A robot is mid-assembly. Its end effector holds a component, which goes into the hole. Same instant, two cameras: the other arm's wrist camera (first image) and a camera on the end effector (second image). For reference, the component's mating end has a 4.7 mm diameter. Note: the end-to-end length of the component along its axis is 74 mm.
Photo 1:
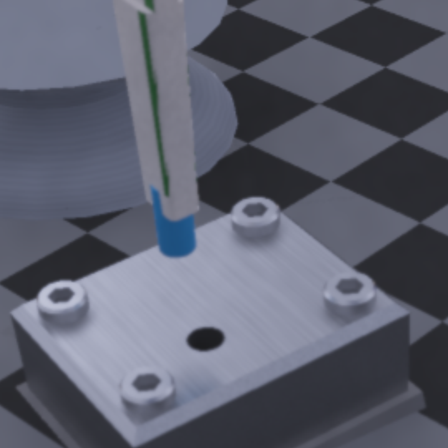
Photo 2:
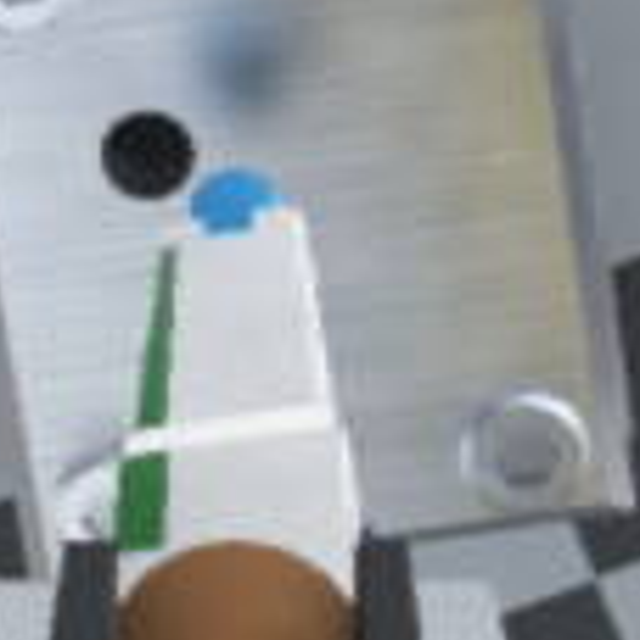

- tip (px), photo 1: (177, 247)
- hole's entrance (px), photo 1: (205, 339)
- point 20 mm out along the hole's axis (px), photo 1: (190, 202)
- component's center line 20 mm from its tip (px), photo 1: (159, 97)
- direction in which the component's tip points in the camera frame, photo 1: [0.08, 0.67, 0.74]
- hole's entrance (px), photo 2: (147, 155)
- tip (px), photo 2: (235, 212)
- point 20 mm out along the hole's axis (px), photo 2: (135, 287)
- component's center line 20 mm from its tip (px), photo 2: (235, 363)
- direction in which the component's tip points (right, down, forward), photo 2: [0.00, -0.22, 0.98]
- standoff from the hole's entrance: 11.3 mm
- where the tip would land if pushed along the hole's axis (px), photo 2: (235, 143)
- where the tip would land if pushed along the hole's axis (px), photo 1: (186, 320)

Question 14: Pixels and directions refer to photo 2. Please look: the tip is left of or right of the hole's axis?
right

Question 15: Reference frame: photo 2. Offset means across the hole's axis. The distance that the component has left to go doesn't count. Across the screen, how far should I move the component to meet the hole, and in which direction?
4.5 mm to the left

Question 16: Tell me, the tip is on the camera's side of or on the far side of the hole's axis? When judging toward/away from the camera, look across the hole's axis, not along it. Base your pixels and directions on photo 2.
camera's side

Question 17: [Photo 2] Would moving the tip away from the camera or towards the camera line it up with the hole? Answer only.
away
